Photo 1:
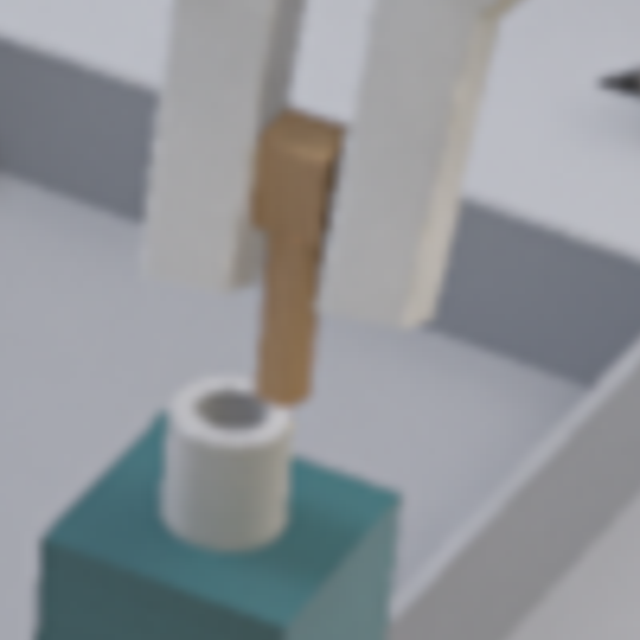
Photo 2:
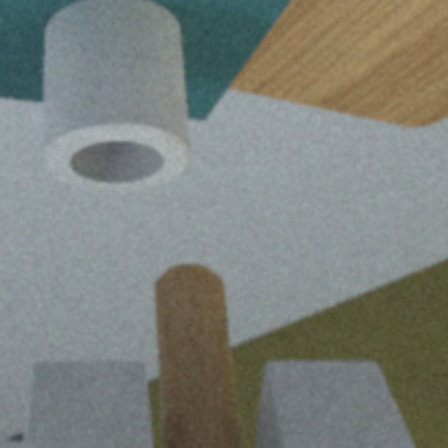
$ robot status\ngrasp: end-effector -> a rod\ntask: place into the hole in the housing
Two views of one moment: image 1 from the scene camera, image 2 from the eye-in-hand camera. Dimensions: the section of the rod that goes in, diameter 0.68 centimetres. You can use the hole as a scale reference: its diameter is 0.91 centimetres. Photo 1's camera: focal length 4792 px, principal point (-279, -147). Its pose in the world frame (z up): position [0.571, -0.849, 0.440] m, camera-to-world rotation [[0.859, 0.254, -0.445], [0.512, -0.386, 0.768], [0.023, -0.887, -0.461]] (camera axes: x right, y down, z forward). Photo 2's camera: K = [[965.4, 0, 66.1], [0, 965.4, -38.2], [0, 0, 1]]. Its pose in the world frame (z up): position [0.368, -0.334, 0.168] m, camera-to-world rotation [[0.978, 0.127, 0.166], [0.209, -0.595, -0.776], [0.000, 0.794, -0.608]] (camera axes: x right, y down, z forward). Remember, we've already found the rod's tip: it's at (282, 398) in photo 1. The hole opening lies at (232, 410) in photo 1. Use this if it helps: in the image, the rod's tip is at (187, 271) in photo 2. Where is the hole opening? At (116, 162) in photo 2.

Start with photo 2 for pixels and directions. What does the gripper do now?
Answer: Shift the rod 6 mm left and 8 mm closer to the camera. Then guide it straight in.
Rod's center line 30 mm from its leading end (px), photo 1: (303, 171)
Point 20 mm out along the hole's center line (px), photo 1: (244, 264)
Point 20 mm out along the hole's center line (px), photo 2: (124, 382)
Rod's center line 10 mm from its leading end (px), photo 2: (196, 380)
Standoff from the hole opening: 8 mm
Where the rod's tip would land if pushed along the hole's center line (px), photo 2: (181, 194)
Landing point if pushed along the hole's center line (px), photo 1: (276, 456)
